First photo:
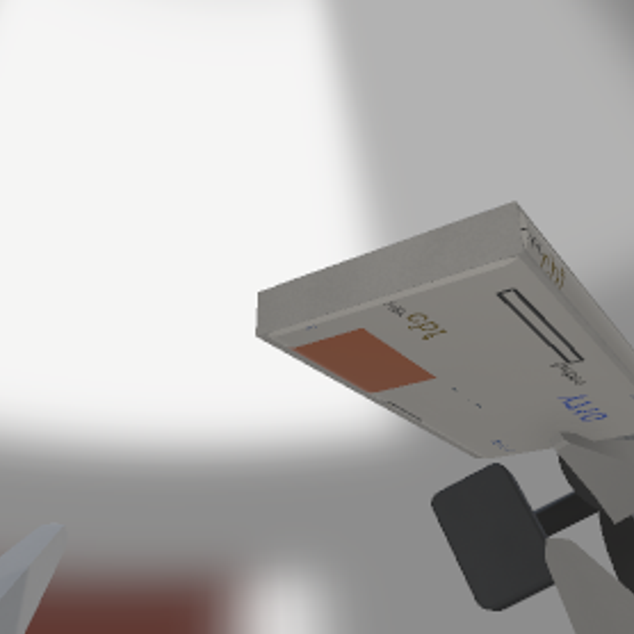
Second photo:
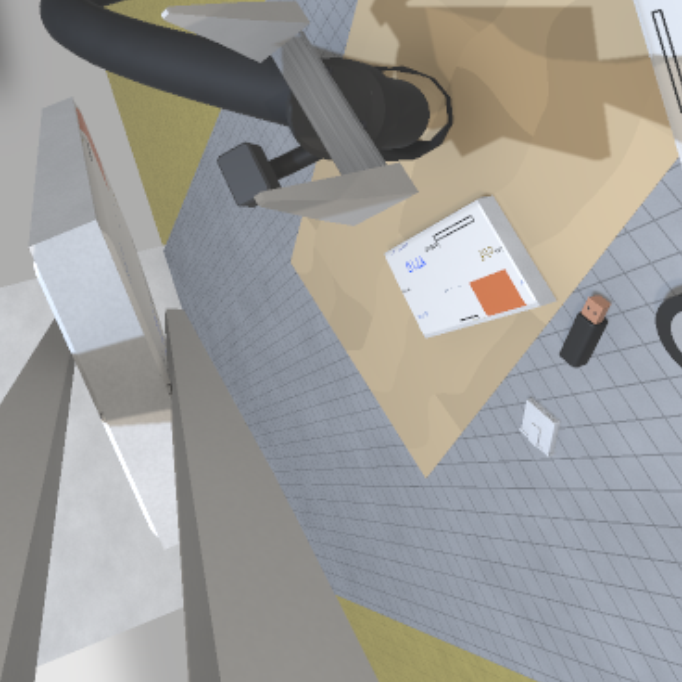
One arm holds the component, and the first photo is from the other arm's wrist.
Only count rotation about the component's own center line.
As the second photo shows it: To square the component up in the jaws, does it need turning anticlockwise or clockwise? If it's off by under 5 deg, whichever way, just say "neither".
Clockwise
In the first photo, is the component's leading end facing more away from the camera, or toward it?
Toward
